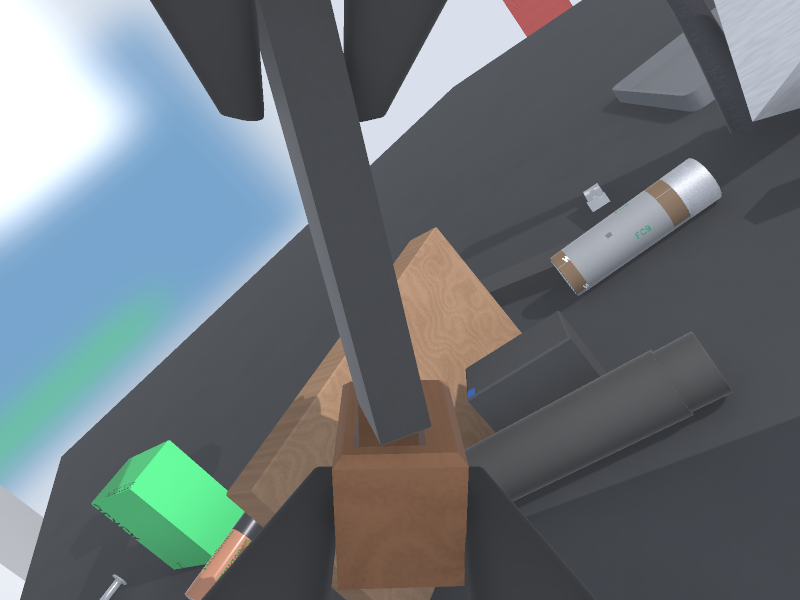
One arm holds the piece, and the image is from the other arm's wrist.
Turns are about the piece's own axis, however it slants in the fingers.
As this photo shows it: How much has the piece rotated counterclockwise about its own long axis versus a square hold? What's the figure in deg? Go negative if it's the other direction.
7
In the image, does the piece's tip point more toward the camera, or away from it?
Away
